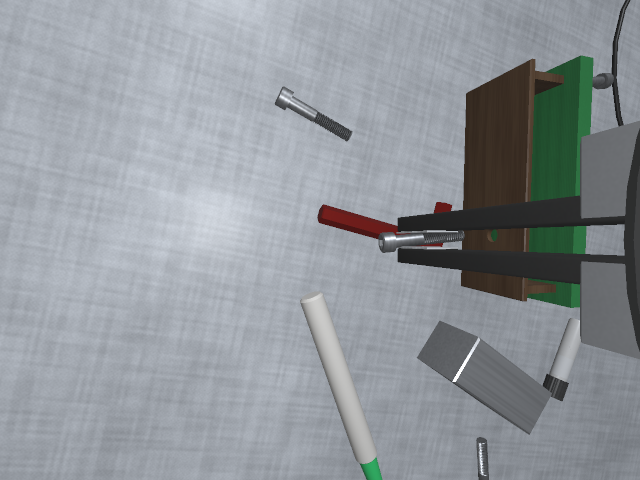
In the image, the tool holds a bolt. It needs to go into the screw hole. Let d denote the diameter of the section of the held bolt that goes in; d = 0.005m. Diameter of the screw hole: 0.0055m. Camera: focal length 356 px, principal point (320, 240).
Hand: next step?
Tilt the bolt's rear end 6 degrees toward the top of the picture and 9 degrees to the near side, pivoting on its tip. Move the bolt 0.06 cm to the near side. Then push it straight in.
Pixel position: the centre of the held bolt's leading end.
(461, 234)
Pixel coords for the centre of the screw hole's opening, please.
(492, 235)
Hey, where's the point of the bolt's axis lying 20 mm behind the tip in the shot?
(413, 239)
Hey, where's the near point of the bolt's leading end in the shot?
(464, 234)
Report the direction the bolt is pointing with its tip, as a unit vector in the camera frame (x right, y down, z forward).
[0.99, -0.10, 0.14]
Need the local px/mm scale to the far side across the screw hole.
1.9
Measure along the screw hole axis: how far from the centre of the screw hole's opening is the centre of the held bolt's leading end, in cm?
1.43 cm
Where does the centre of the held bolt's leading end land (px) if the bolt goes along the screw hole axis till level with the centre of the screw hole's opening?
(491, 235)
